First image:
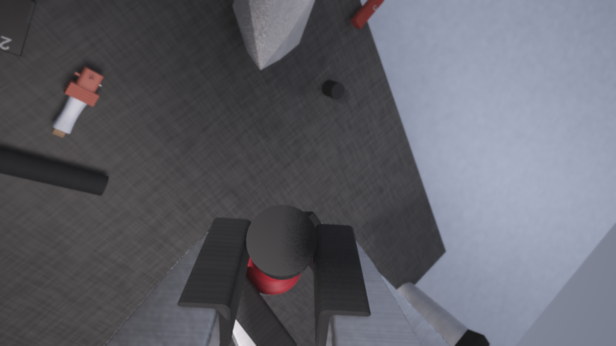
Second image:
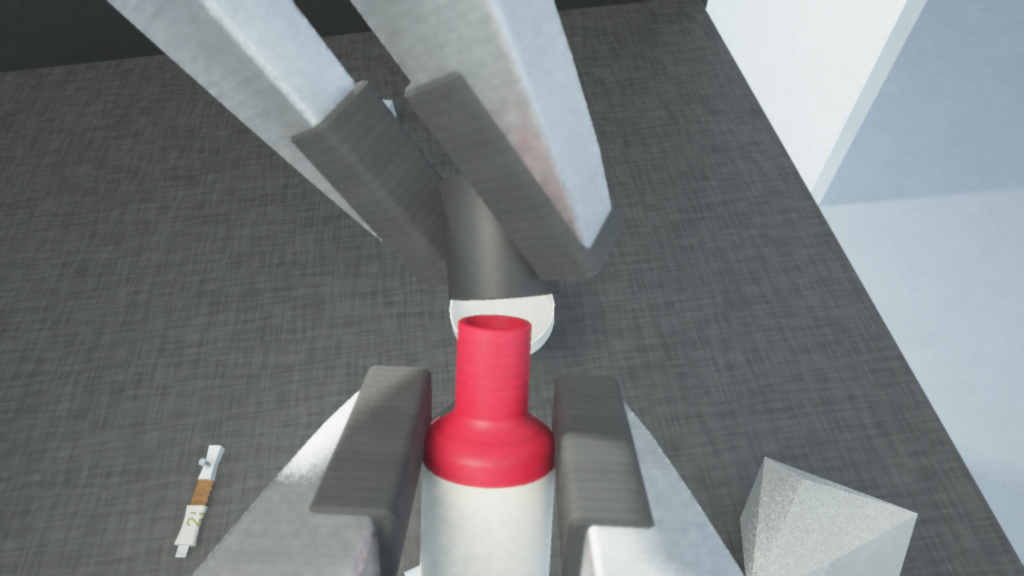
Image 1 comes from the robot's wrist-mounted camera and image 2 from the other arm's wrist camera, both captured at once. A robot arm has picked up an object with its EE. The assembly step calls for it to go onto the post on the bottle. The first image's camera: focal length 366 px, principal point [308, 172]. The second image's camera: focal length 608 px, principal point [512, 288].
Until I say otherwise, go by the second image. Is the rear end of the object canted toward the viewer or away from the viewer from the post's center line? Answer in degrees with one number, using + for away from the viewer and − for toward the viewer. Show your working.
If it were straight, the object would be seen about 80° from end-on
It's seen about 86° from end-on
Its rear end leans 86 - 80 = 6° away from the viewer, so its leading end points toward the viewer
So: +6

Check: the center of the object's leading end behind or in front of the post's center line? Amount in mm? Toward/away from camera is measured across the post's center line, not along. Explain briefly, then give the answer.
Leading end at [505, 295], post at [495, 321]
Gap along the axis ≈ 4.0 mm
Pushed straight on, it lands at [504, 320]
Its miss has a component of 2.2 px away from the viewer
Scale that way ≈ 1.36 px/mm
Offset = 2.2 / 1.36 = 1.6 mm
So: 1.6 mm behind
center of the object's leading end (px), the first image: [282, 248]
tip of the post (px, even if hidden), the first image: [280, 257]
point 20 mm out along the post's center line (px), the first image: [291, 249]
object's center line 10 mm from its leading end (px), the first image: [282, 244]
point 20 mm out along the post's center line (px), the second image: [500, 192]
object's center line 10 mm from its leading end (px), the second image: [500, 231]
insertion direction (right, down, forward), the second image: [-0.04, 0.99, 0.16]
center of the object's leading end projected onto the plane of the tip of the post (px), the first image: [280, 250]

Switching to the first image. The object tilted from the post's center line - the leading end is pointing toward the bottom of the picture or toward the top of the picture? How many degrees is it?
0 degrees
